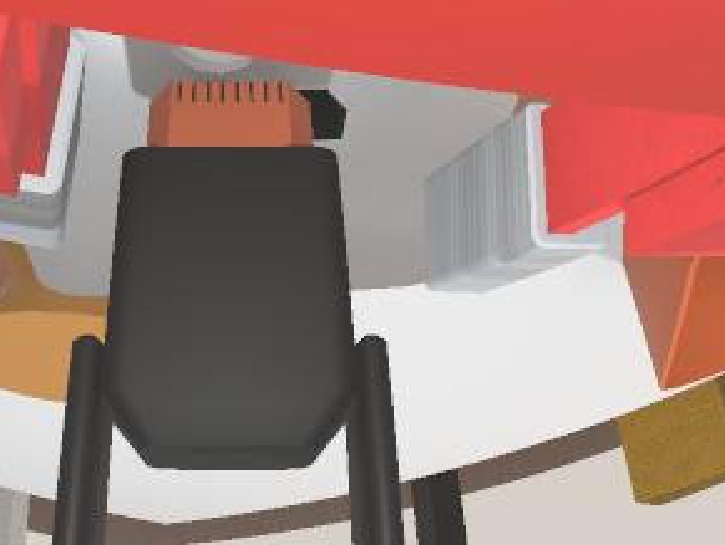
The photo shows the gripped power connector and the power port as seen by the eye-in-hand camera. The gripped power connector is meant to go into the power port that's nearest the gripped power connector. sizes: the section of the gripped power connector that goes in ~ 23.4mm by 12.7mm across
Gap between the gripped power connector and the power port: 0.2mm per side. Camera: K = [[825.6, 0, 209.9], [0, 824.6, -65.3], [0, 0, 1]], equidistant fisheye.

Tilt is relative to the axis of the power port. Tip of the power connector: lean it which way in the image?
Left

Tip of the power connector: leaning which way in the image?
Right

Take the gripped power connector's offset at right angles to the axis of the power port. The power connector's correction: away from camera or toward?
Away from the camera.

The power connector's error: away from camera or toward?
Toward the camera.

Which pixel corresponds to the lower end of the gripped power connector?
(229, 107)

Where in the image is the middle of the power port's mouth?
(269, 117)

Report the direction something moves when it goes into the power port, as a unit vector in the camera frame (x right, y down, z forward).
[-0.01, -0.64, 0.77]

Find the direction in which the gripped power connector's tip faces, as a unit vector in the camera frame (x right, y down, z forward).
[0.02, -0.64, 0.77]

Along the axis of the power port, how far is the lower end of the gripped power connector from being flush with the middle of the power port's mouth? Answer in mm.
2 mm

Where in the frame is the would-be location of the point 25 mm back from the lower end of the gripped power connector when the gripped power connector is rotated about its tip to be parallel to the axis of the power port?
(235, 257)

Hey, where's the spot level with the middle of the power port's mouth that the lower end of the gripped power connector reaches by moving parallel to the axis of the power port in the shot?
(229, 98)

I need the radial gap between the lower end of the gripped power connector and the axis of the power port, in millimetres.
8
